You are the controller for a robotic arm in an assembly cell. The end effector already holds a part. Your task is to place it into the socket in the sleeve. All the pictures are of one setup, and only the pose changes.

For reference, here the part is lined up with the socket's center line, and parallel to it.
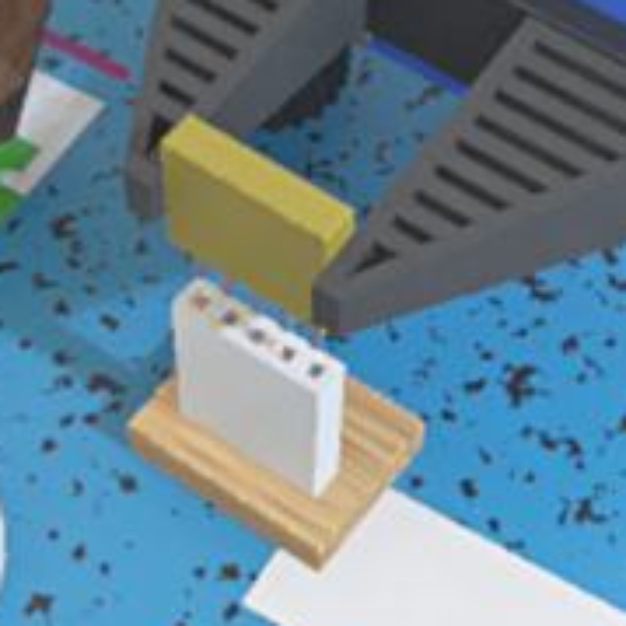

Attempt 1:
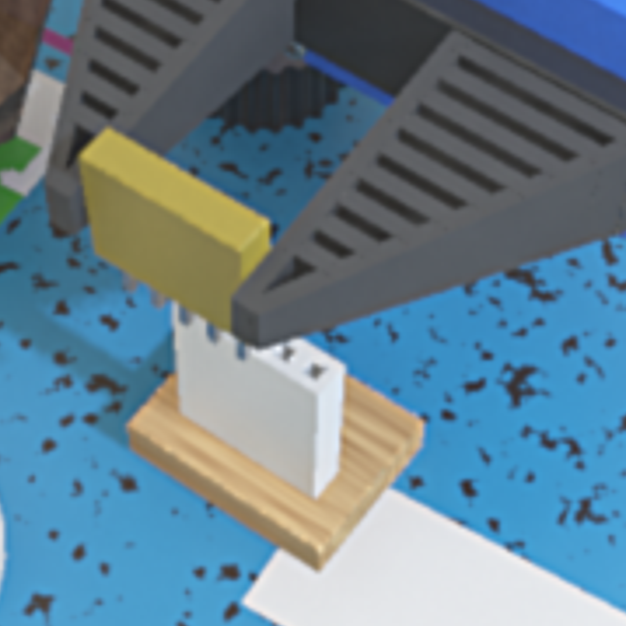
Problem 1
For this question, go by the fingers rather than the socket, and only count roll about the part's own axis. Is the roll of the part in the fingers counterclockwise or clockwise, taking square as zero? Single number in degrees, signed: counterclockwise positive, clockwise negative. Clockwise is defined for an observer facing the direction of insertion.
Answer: 0
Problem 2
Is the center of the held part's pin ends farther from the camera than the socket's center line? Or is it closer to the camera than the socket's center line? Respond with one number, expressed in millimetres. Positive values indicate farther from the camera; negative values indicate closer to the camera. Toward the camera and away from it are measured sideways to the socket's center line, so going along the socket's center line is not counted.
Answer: -0.9
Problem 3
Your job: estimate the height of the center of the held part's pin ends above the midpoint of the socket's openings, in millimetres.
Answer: 5.3 mm

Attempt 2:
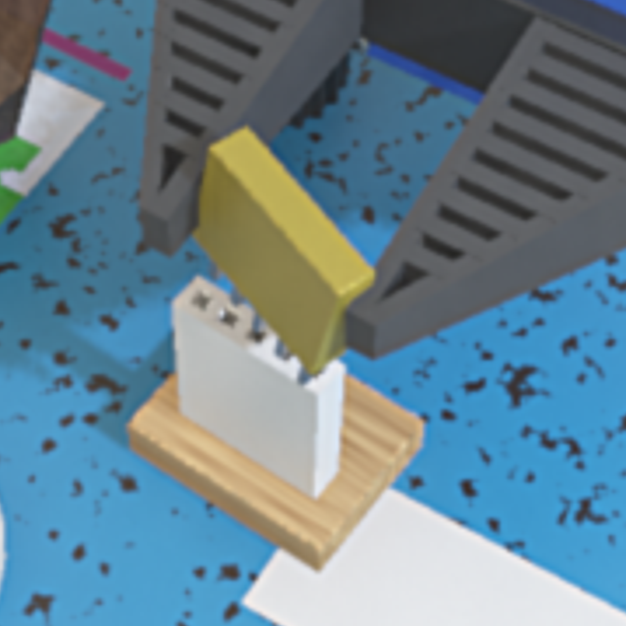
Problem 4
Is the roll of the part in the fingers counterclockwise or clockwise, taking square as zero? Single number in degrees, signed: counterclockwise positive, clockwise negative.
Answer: -20
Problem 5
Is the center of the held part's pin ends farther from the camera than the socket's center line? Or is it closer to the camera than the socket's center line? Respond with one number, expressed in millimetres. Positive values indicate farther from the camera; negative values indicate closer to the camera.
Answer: -3.6
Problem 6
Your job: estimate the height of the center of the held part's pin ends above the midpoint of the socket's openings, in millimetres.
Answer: 7.2 mm

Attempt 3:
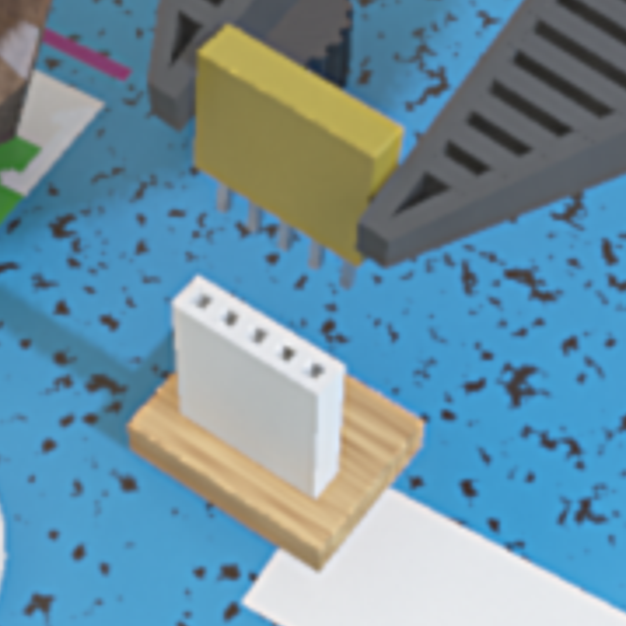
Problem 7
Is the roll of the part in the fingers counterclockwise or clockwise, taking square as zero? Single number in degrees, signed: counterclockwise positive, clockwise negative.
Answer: -1
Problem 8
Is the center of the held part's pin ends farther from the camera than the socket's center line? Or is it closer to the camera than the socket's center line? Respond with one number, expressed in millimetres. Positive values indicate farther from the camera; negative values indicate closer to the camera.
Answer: -2.1
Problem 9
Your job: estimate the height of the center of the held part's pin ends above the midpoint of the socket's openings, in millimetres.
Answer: 24.6 mm
